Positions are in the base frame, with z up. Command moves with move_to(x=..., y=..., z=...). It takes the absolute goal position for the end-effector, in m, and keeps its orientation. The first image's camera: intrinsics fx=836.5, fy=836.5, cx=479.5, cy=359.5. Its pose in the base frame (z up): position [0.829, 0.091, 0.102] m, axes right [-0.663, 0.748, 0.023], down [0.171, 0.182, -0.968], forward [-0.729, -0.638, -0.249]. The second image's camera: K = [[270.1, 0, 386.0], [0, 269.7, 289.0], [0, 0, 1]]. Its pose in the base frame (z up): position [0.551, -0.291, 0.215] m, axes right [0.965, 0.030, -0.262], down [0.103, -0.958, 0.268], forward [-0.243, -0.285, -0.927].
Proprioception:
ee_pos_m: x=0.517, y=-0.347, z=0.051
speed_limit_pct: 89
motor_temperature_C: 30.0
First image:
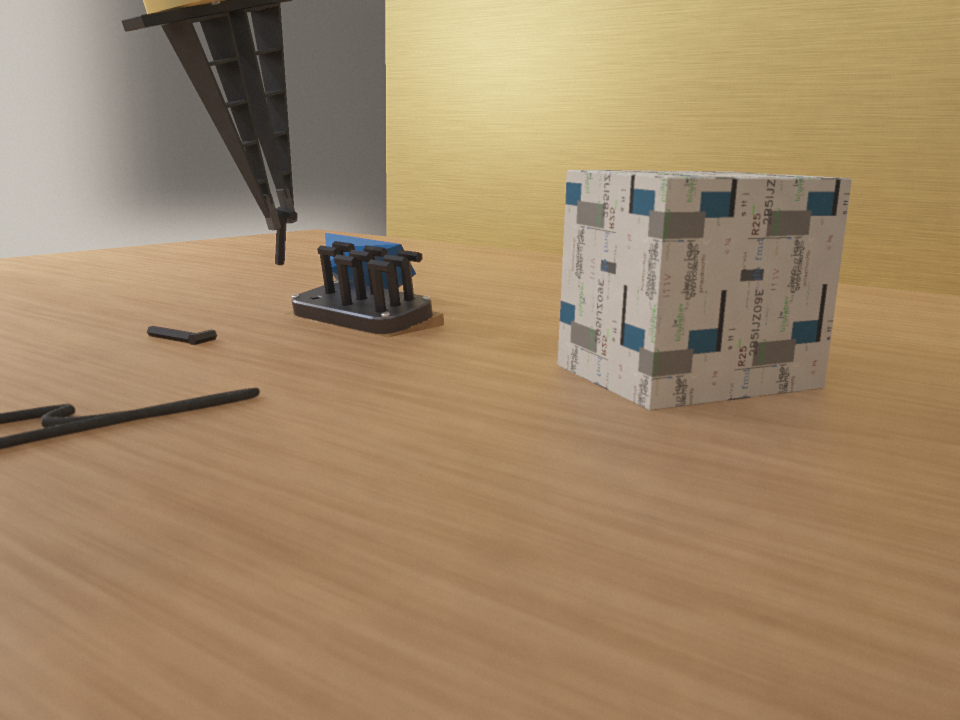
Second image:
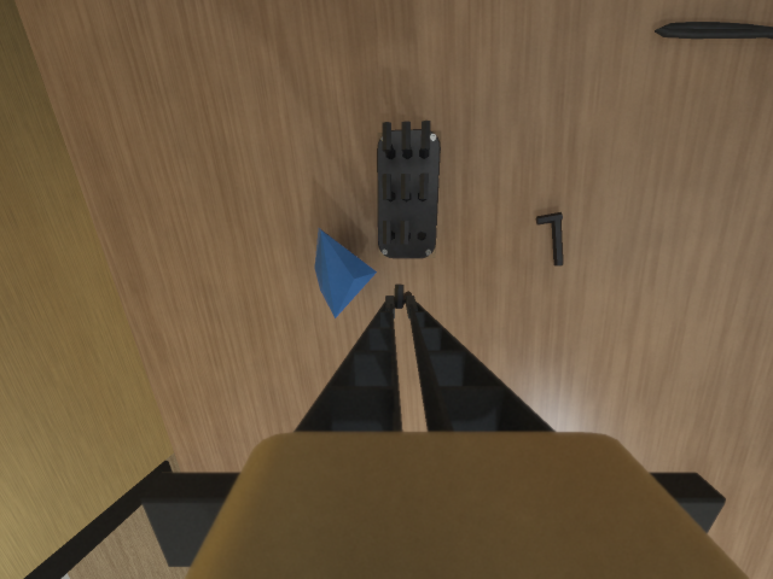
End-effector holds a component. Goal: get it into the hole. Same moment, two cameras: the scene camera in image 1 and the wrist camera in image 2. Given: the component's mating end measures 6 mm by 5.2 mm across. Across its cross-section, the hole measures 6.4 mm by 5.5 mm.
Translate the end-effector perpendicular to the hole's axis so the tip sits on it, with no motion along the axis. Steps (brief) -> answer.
Now at x=0.517, y=-0.347, z=0.051
Move by x=0.007, y=0.042, z=-0.001
x: 0.517 + 0.007 = 0.524
y: -0.347 + 0.042 = -0.305
z: 0.051 - 0.001 = 0.050
Final answer: move_to(x=0.524, y=-0.305, z=0.050)
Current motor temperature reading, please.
30.0 C
